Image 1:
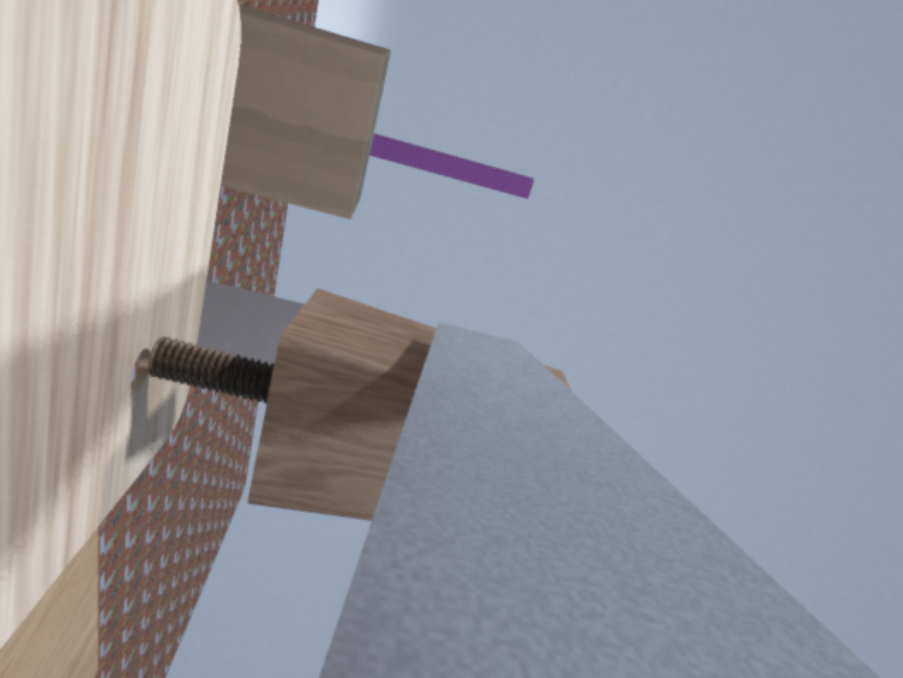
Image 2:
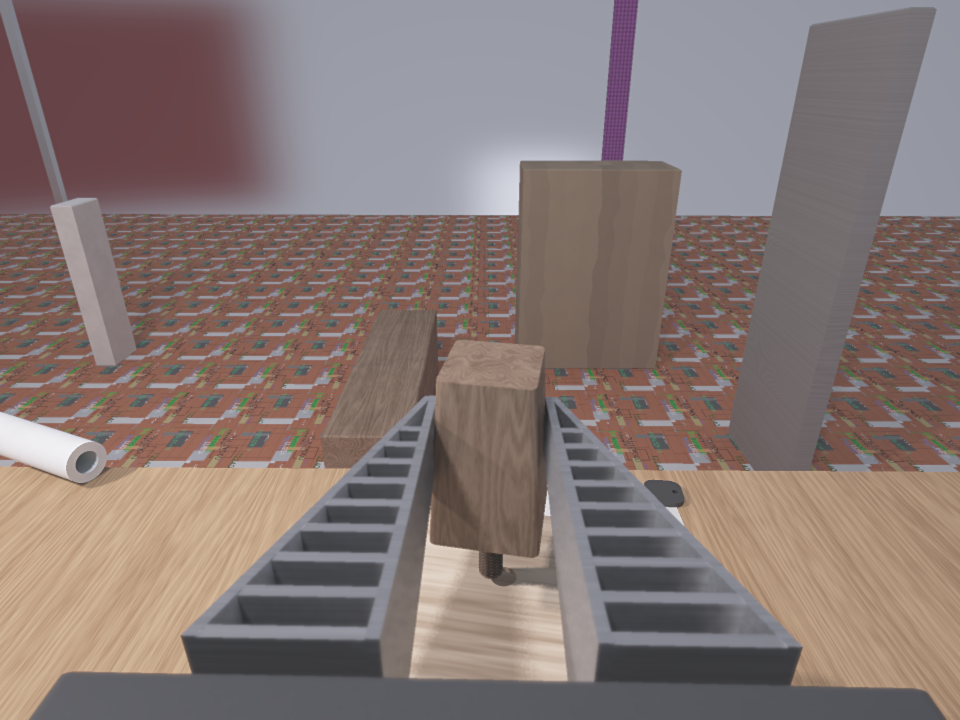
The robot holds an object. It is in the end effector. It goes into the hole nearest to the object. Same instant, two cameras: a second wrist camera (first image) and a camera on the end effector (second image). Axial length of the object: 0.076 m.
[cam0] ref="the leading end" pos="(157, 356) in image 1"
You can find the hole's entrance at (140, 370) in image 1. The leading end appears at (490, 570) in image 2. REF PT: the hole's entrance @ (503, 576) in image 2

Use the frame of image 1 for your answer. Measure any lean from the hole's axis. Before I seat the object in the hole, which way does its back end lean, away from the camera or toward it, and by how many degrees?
Toward the camera, by 2 degrees.
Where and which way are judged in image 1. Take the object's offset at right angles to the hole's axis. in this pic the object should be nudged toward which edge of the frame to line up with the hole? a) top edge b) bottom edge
b
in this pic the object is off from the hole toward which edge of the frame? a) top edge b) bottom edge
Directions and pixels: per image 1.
a
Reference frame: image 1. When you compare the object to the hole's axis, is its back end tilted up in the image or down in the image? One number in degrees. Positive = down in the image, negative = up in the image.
1
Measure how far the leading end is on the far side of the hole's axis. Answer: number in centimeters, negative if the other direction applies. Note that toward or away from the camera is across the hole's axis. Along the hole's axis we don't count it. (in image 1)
-0.28
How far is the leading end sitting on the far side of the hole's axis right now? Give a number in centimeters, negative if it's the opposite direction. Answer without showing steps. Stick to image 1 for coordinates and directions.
-0.28
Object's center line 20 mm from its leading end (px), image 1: (265, 382)
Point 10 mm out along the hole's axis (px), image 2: (504, 552)
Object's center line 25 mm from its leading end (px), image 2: (491, 510)
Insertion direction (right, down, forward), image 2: [0.00, 0.91, 0.42]
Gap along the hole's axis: 0.29 cm
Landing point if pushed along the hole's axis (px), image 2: (490, 577)
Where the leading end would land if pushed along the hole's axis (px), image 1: (140, 352)
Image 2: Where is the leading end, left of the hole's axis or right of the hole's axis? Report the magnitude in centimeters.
0.42 cm left
